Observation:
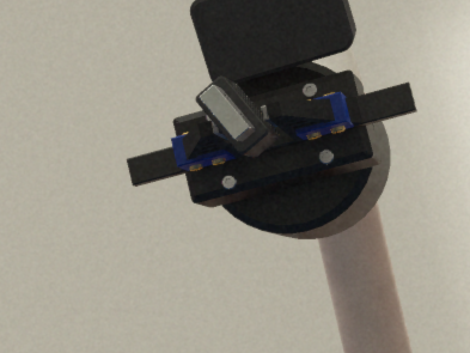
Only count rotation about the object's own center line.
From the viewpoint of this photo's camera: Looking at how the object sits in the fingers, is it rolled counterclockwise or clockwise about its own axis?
counterclockwise
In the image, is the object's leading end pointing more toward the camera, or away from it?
toward
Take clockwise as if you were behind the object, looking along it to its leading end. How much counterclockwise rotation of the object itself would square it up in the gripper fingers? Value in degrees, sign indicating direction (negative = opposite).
26
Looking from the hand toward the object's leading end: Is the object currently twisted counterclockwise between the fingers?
no
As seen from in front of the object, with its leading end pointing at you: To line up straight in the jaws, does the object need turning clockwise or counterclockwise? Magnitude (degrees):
clockwise, 26 degrees
